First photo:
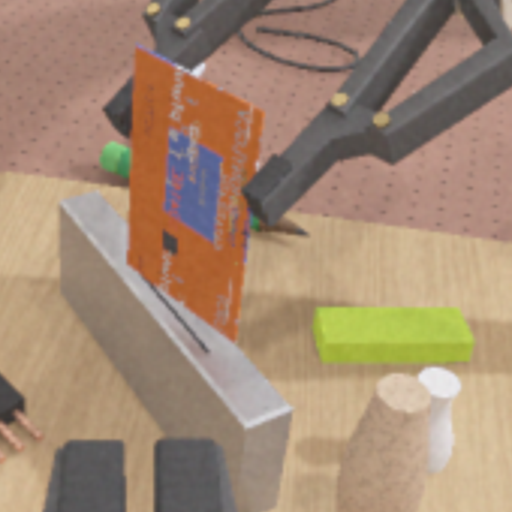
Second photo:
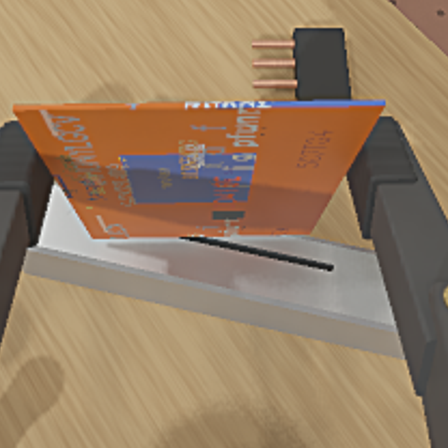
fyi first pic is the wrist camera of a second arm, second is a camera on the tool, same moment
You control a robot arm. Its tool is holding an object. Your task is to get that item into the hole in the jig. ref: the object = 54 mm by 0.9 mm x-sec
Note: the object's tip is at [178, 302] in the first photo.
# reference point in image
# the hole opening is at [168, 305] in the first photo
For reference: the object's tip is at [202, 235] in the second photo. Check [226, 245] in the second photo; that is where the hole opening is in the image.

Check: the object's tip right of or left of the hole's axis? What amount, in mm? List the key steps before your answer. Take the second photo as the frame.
Tip at [202, 235], hole at [226, 245]
Gap along the axis ≈ 6.2 mm
Pushed straight in, it lands at [202, 240]
Its miss has a component of 24.9 px left
Scale that way ≈ 3.91 px/mm
Offset = 24.9 / 3.91 = 6.4 mm
Final answer: 6.4 mm left

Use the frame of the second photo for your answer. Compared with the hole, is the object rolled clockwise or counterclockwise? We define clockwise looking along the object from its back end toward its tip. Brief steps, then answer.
Across its tip, its midline runs from [98, 237] to [304, 233]
Matched to the hole, that would run from [102, 213] to [303, 257]
So it's rolled about 13° counterclockwise
Final answer: counterclockwise

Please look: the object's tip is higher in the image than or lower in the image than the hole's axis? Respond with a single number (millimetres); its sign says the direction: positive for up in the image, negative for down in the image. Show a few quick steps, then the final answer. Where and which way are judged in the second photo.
Tip at [202, 235], hole at [226, 245]
Gap along the axis ≈ 6.2 mm
Pushed straight in, it lands at [202, 240]
Its miss has a component of 4.3 px up in the image
Scale that way ≈ 4.15 px/mm
Offset = 4.3 / 4.15 = 1.0 mm
Final answer: 1.0

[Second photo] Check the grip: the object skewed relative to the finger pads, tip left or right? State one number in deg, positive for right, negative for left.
0
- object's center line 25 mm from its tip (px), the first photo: [183, 243]
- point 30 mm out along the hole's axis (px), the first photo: [172, 236]
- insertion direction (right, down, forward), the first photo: [-0.06, 0.82, 0.56]
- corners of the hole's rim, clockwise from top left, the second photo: [126, 219], [331, 264], [330, 271], [124, 226]
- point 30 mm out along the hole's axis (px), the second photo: [231, 216]
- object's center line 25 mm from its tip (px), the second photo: [201, 210]
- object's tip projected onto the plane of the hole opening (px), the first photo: [177, 315]
